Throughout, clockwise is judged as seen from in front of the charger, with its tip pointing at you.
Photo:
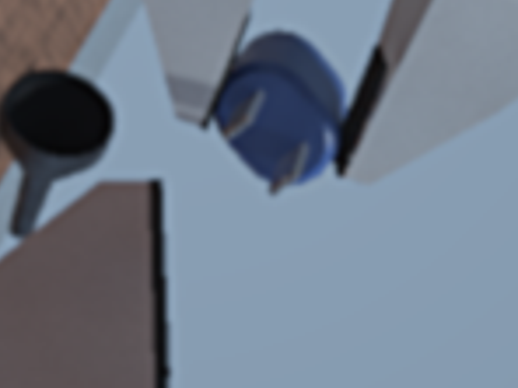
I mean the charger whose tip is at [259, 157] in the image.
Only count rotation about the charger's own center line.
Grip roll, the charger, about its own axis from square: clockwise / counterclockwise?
clockwise

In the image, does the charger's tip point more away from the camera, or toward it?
toward
